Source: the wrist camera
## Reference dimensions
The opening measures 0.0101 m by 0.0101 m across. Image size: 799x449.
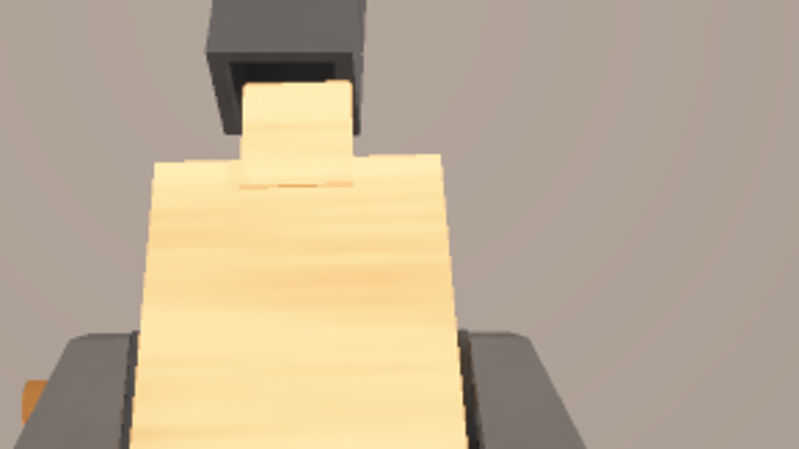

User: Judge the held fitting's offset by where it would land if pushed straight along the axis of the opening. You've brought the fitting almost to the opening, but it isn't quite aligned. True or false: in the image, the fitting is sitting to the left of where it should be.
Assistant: False
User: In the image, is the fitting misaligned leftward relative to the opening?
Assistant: No
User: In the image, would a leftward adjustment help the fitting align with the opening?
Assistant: Yes
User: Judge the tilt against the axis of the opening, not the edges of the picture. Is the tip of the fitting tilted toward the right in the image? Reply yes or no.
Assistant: no
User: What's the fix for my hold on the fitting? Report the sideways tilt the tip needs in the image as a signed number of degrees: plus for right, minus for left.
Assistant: 4°
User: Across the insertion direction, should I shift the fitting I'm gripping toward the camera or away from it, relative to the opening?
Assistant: I should shift it away from the camera.
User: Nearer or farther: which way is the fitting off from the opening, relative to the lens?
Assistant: Nearer
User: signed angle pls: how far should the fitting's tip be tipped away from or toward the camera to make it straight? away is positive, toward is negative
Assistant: -3°
